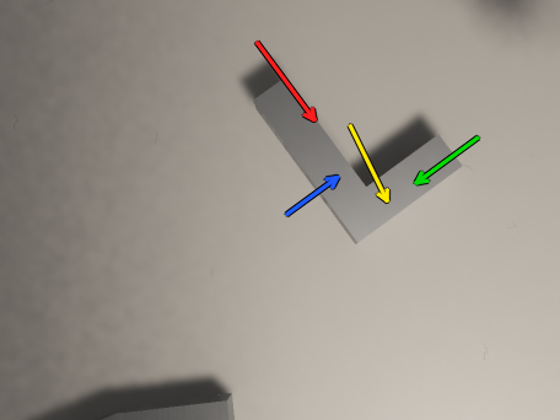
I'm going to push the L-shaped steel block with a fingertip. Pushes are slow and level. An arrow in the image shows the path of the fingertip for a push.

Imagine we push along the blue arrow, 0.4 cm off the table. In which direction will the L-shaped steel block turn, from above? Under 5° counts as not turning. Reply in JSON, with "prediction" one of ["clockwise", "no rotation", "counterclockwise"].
{"prediction": "no rotation"}
